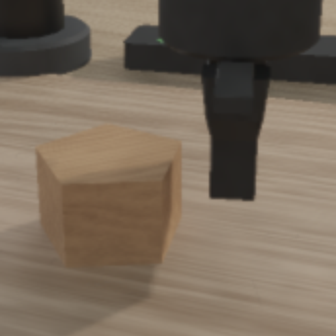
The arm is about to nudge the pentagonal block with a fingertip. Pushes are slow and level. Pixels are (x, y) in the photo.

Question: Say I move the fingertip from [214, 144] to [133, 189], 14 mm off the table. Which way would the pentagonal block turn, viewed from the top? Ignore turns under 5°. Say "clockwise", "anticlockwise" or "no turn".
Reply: no turn
